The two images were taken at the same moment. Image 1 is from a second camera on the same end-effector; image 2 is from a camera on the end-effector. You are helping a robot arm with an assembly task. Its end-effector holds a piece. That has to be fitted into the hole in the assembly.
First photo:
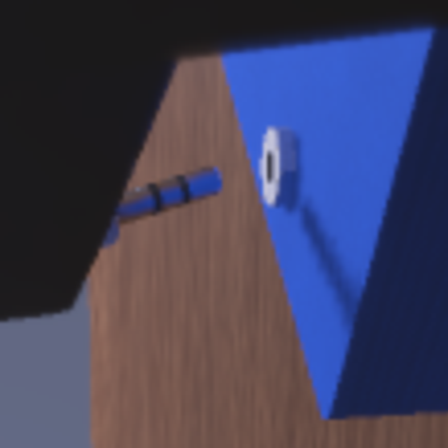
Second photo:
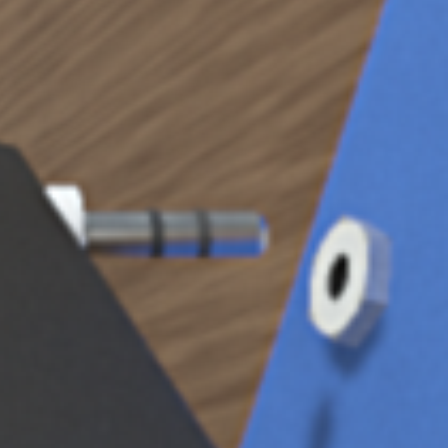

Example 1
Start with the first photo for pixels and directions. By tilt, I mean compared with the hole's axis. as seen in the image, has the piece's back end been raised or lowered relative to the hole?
it's been lowered.
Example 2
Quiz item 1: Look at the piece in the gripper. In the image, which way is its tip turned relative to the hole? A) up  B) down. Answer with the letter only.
A
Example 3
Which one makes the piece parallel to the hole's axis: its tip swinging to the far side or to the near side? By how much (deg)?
near side, 11.3°
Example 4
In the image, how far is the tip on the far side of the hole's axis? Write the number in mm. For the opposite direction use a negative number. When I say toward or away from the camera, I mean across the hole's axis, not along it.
+2.3
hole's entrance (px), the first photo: (270,166)
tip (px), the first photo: (217,178)
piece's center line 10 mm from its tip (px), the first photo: (138,204)
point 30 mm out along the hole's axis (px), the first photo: (9,182)
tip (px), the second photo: (262,233)
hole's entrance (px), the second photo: (338,276)
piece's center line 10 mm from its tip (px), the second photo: (129,234)
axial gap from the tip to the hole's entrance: 5.7 mm
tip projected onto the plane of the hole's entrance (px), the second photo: (332,252)
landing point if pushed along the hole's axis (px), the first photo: (265,175)
